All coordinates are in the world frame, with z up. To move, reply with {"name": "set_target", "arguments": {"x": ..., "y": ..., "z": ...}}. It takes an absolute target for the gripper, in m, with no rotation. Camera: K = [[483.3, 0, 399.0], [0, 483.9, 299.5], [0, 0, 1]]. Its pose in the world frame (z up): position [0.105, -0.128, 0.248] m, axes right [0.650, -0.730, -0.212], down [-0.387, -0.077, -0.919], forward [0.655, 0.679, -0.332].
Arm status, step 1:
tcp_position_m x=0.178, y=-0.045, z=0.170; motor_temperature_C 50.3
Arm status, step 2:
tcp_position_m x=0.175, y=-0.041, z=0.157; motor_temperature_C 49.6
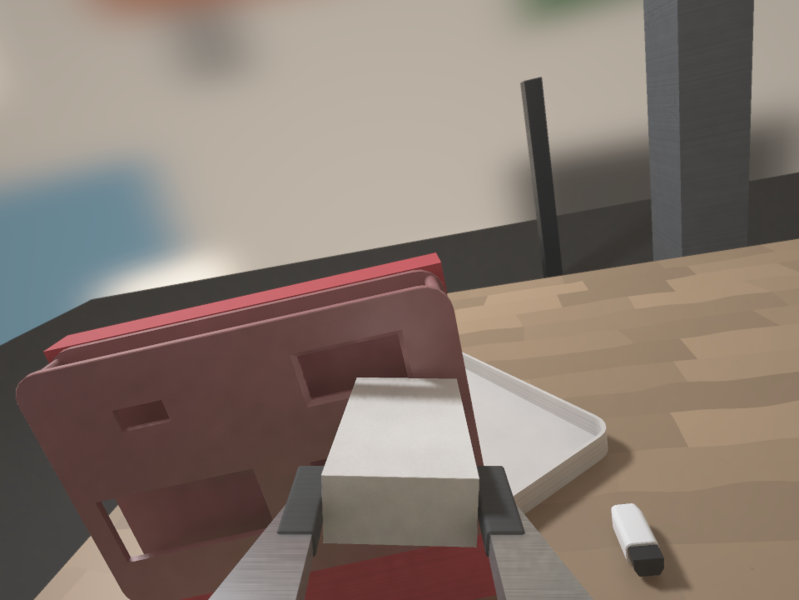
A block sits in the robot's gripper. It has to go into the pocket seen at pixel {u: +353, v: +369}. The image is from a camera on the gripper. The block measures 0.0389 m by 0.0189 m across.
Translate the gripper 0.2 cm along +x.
{"name": "set_target", "arguments": {"x": 0.177, "y": -0.041, "z": 0.157}}
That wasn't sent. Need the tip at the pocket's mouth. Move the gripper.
{"name": "set_target", "arguments": {"x": 0.165, "y": -0.026, "z": 0.174}}
